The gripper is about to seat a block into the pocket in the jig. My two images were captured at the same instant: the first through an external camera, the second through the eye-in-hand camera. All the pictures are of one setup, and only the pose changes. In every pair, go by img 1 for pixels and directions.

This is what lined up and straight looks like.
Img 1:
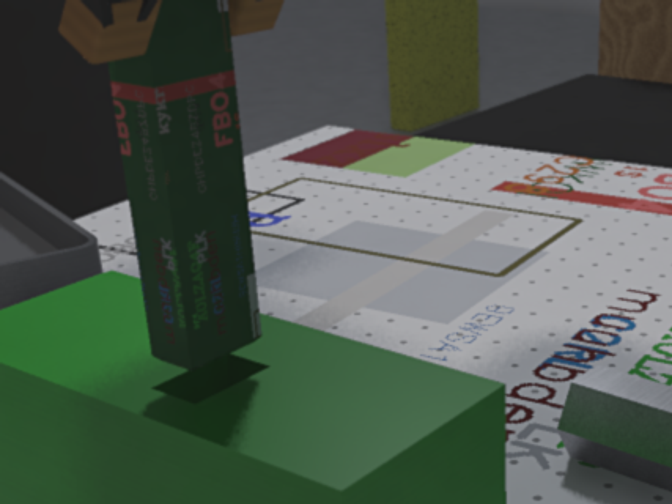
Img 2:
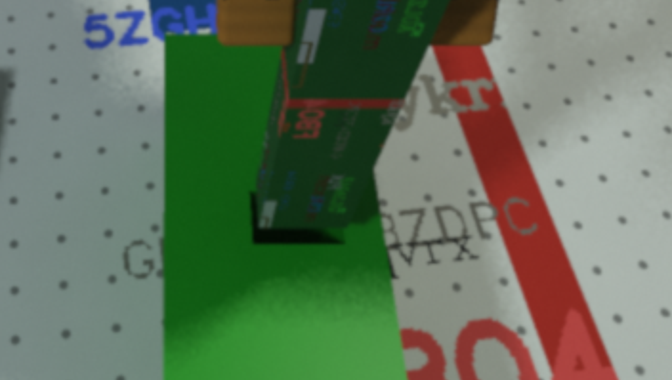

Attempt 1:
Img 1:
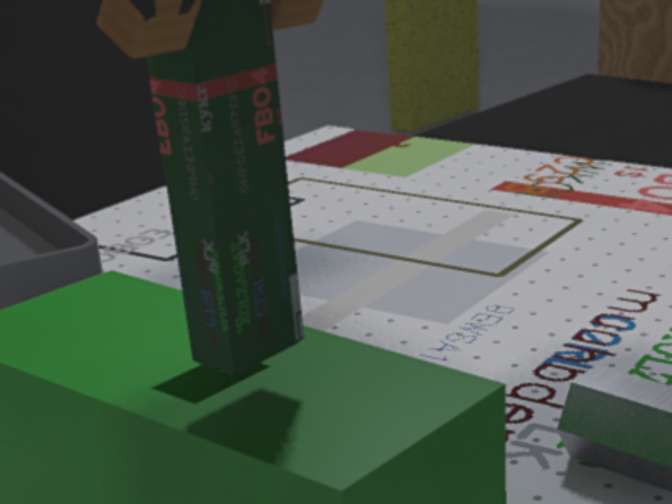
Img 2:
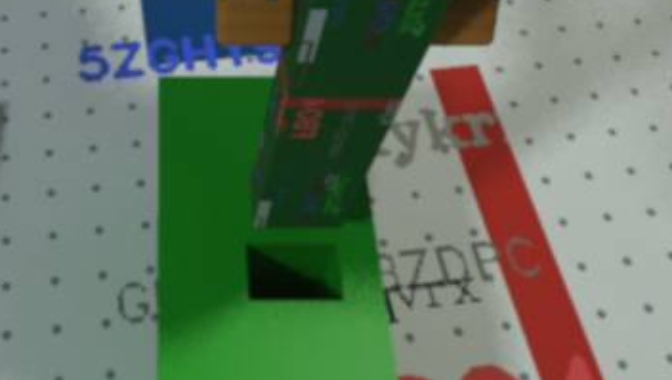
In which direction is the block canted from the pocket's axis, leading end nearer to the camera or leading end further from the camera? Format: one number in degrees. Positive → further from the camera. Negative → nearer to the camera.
1

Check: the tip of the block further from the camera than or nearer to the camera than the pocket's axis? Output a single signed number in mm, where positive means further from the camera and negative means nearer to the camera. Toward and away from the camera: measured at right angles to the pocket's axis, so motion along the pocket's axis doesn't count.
-7.5
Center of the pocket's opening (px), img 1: (211, 377)
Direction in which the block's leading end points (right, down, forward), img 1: [0.02, 0.89, 0.45]
